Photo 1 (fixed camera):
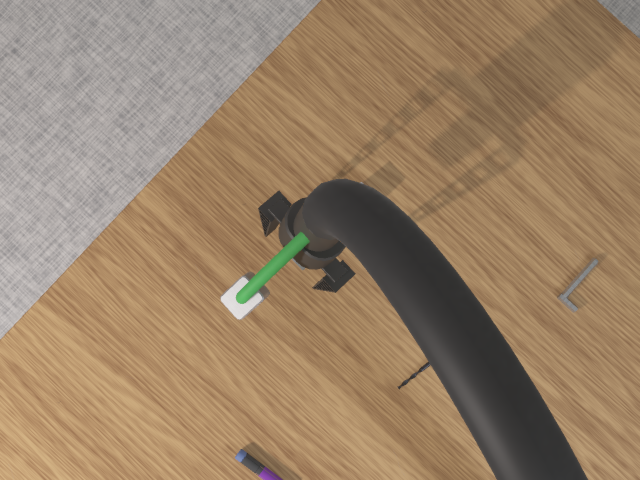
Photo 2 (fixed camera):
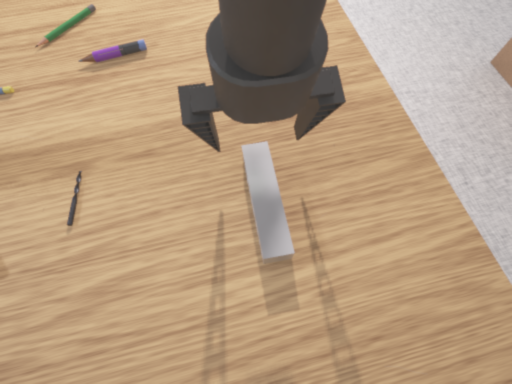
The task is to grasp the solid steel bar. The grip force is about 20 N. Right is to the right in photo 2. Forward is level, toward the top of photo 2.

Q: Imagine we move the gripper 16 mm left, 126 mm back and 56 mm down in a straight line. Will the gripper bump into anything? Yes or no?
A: Yes
